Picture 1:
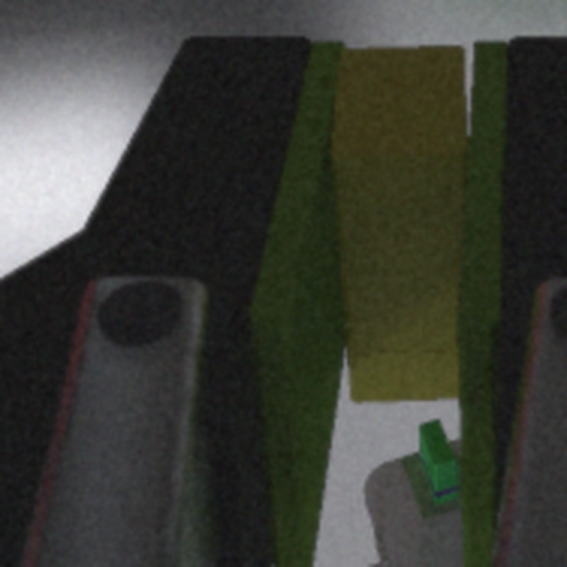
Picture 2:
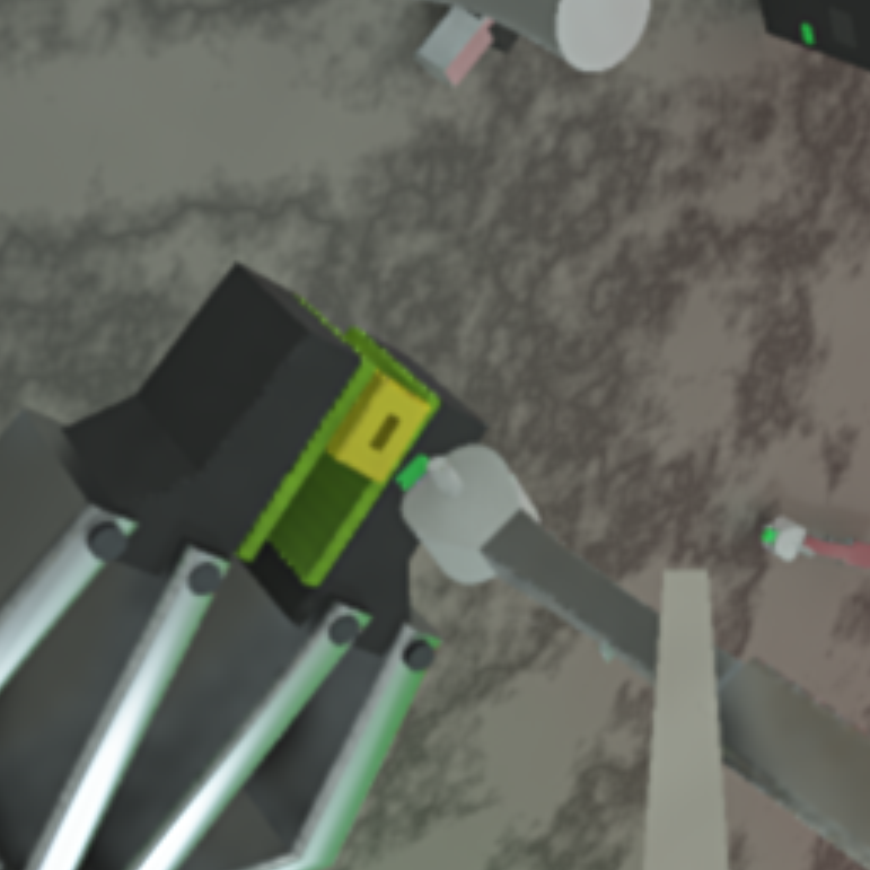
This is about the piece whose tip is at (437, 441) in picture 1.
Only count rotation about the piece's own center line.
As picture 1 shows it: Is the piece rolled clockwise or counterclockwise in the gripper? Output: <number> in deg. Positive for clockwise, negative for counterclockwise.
25
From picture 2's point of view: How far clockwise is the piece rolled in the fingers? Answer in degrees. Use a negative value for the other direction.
-25
